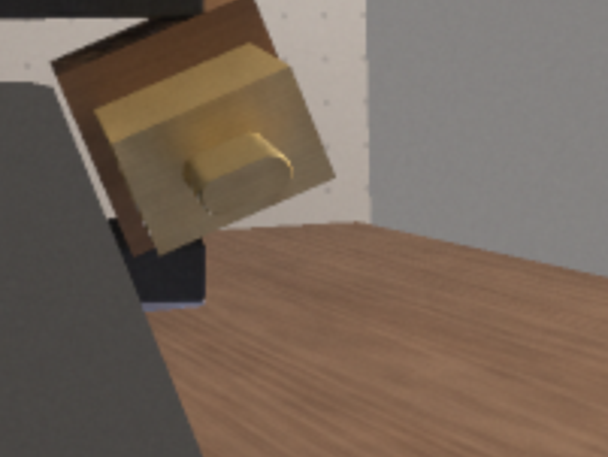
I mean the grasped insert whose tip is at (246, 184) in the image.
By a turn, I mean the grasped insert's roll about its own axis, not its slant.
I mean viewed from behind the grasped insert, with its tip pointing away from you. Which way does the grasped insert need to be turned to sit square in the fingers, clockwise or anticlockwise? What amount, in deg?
22° anticlockwise
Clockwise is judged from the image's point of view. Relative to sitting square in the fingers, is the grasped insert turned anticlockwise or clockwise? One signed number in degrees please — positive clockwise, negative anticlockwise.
-22
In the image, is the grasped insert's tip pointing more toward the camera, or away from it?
toward
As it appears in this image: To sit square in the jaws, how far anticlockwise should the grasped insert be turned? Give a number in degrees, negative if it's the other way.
-22
